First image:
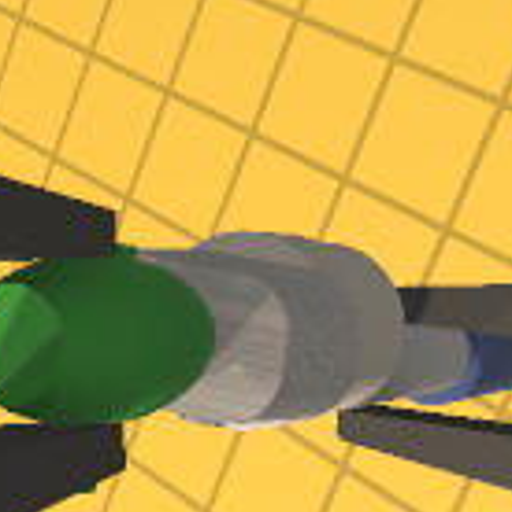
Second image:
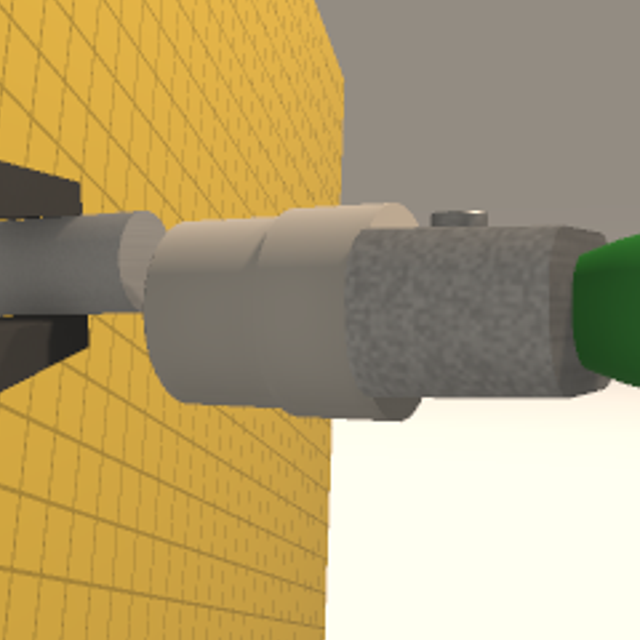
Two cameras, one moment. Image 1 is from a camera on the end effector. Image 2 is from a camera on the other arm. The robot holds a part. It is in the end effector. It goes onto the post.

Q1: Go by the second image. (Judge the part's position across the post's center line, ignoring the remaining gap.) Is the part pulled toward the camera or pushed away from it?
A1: pulled

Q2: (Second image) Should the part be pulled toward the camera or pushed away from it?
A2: pushed

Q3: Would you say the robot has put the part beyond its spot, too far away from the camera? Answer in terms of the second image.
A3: No

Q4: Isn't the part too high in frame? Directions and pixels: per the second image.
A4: No

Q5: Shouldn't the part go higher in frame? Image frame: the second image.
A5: Yes
